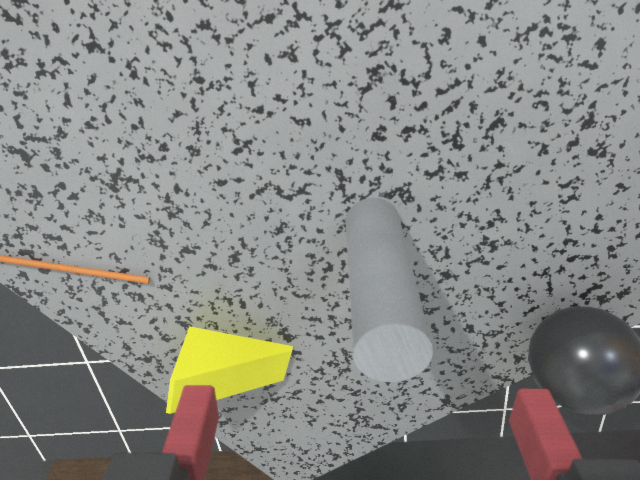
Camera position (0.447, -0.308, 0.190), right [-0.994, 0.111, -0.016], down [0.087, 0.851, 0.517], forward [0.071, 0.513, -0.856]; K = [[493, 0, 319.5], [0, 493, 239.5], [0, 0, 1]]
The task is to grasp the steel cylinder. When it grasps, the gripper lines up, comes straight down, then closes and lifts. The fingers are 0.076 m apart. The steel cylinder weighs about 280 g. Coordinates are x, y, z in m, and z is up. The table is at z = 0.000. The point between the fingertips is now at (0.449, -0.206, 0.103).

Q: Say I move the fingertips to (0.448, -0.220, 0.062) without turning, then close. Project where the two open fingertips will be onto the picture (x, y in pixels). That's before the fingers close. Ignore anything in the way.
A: (236, 268) and (478, 270)

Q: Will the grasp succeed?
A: No.
